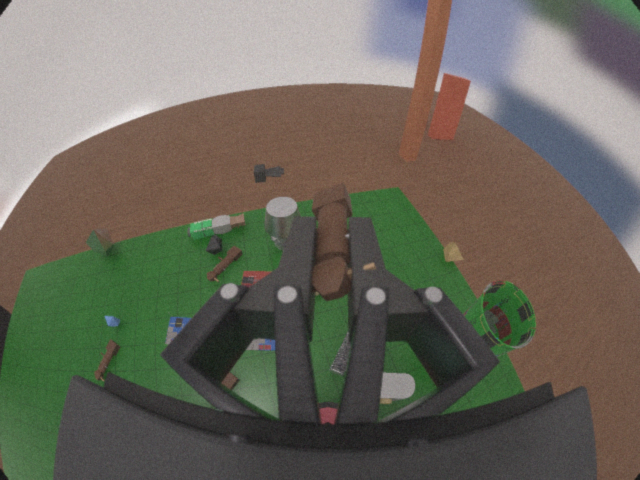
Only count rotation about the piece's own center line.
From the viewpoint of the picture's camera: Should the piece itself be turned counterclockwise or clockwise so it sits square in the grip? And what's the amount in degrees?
clockwise, 23 deg
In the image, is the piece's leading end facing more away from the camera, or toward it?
away
